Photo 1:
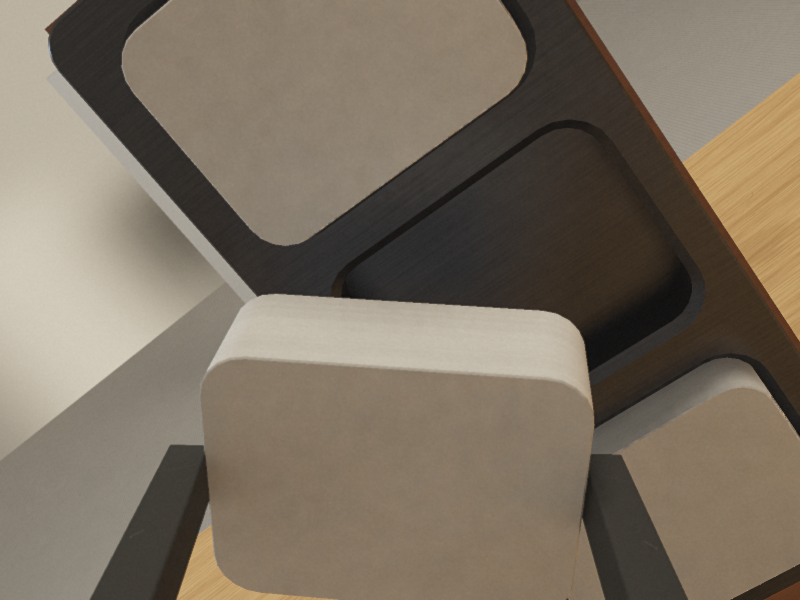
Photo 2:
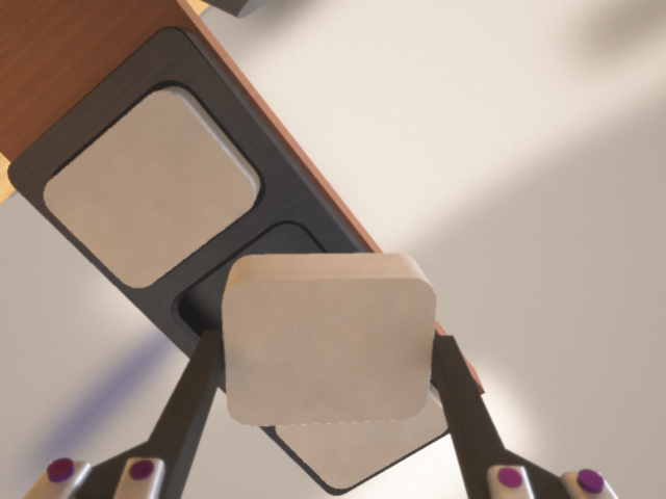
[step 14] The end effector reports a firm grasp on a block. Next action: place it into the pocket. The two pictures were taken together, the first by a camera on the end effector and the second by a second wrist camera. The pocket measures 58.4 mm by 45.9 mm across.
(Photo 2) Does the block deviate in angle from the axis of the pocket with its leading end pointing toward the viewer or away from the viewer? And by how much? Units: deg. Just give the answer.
Away, 4 degrees
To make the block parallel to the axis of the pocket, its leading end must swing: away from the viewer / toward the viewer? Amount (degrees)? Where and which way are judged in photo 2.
Toward, 4 degrees
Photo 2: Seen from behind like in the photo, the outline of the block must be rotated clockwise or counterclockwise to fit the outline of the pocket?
counterclockwise
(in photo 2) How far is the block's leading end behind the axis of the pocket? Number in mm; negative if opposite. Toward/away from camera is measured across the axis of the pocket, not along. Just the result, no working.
-13
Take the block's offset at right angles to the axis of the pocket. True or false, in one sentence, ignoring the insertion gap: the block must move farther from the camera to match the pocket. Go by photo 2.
True, it must move farther from the camera.
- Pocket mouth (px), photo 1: (516, 298)
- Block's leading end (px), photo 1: (405, 419)
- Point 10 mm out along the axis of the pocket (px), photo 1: (520, 320)
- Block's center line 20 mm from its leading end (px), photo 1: (392, 492)
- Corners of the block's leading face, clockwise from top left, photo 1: (231, 290), (589, 313), (562, 535), (247, 509)
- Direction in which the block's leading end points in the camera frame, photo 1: [0.10, -0.45, 0.89]
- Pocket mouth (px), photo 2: (268, 309)
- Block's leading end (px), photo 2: (324, 321)
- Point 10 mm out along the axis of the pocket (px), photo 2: (265, 323)
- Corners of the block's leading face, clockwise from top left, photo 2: (228, 254), (420, 252), (410, 381), (234, 387)
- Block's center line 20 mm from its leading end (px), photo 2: (330, 354)
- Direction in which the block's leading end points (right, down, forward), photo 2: [-0.09, -0.32, 0.94]
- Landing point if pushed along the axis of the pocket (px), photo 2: (324, 283)
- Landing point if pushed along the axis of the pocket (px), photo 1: (408, 346)
